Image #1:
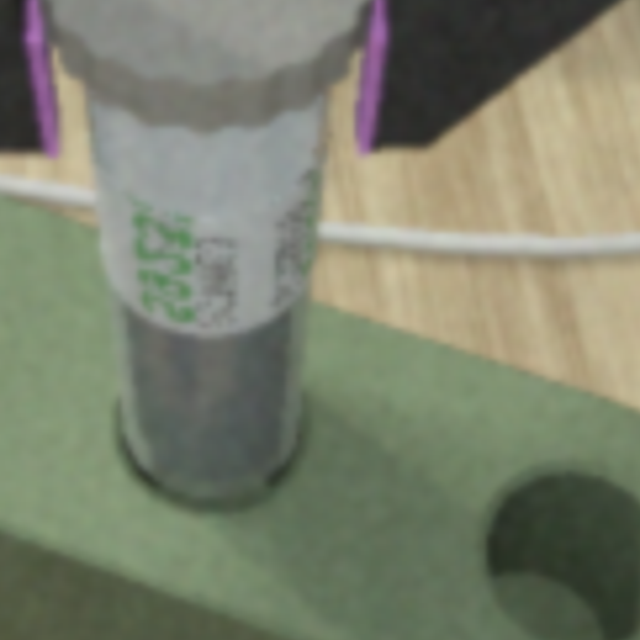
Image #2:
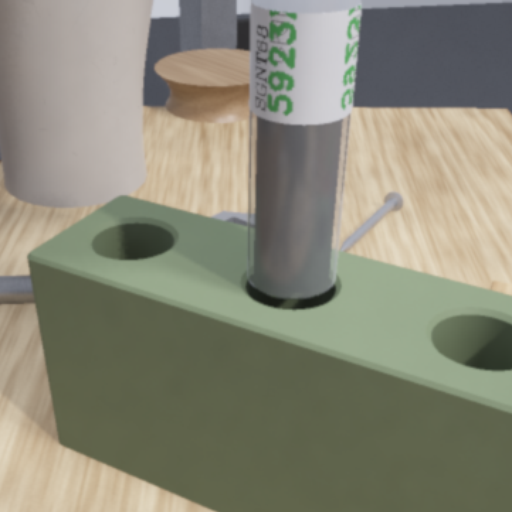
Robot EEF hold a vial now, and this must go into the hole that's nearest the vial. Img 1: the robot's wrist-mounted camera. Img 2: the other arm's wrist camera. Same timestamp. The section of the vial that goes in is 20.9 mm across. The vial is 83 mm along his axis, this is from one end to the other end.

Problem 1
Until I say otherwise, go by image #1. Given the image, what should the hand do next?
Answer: It's lined up and straight, so slide it straight in.
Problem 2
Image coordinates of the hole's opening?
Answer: (211, 423)
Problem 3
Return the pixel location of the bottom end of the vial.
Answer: (211, 419)
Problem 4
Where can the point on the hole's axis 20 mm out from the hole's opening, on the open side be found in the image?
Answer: (211, 346)
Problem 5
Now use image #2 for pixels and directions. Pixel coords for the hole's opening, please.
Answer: (290, 282)
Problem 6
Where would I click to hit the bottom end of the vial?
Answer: (291, 278)
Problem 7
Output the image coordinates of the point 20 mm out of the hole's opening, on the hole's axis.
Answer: (295, 205)
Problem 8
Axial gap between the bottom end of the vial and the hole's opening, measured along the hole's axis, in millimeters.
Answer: 1.2 mm
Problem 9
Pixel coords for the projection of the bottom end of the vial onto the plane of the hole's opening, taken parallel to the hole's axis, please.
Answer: (290, 282)
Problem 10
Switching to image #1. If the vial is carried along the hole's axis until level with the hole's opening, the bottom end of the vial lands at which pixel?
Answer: (211, 423)
